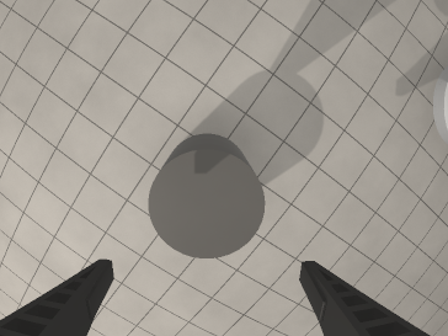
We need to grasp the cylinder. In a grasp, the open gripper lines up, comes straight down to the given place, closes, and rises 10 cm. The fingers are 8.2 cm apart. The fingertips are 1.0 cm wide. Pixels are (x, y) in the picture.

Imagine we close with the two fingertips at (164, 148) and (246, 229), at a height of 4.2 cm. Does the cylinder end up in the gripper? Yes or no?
Yes
